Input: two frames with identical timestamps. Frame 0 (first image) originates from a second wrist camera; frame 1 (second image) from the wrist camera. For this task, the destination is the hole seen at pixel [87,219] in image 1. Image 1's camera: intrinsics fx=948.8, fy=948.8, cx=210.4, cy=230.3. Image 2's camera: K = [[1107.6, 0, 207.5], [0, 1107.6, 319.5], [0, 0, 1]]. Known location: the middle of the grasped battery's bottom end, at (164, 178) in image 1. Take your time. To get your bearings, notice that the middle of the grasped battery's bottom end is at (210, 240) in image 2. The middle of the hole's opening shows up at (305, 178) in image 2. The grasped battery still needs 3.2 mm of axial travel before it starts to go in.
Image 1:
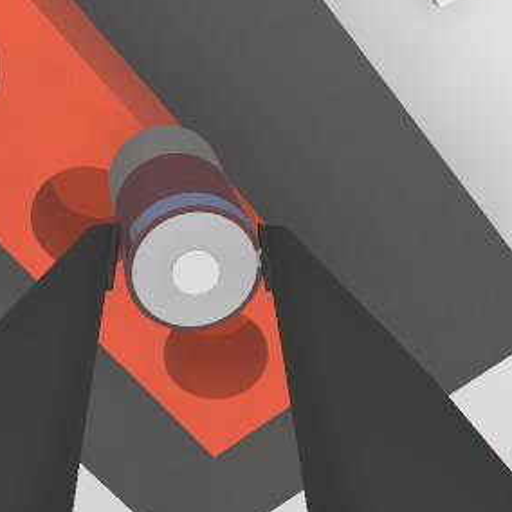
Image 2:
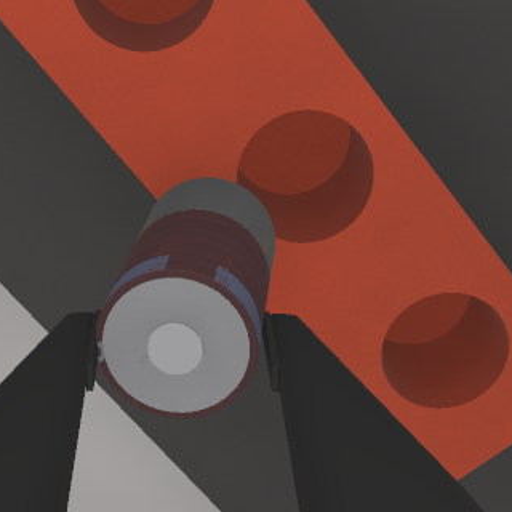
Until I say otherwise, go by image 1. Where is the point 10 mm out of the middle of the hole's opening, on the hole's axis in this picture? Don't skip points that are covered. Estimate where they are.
(83, 236)
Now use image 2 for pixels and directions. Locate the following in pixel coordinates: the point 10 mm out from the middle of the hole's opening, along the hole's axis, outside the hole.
(310, 193)
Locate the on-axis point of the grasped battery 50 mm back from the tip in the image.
(175, 347)
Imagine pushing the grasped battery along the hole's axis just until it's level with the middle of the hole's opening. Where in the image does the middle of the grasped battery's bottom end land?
(209, 234)
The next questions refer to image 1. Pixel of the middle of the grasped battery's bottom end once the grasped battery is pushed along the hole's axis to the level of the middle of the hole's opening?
(164, 173)
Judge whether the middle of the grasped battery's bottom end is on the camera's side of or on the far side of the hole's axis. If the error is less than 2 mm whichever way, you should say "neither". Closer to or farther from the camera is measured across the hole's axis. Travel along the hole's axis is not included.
camera's side
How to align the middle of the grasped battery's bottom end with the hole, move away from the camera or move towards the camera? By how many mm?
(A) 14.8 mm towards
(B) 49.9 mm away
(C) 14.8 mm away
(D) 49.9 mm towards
C
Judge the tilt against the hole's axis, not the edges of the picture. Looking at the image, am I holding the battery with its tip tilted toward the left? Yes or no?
Yes
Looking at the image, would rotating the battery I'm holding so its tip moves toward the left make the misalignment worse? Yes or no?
Yes
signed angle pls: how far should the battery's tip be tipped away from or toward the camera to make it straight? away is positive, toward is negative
-2°
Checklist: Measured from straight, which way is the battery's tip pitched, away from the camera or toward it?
The tip is pitched 2° away from the camera.
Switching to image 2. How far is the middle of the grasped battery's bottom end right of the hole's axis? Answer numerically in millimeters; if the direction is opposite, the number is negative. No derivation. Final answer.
-20.9
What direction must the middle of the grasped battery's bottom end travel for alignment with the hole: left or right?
right
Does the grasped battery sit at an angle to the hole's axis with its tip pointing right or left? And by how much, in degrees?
right, 8°
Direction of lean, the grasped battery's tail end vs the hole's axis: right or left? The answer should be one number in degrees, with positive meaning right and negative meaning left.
-8
